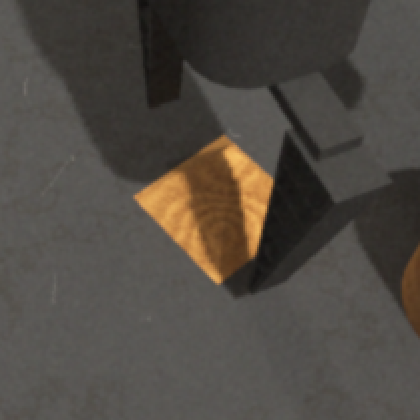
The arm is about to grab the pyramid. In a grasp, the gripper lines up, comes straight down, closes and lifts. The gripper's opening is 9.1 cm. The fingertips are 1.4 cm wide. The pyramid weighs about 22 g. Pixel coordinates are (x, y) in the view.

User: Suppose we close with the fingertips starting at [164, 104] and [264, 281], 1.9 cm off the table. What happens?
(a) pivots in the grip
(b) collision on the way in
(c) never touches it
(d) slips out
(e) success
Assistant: d
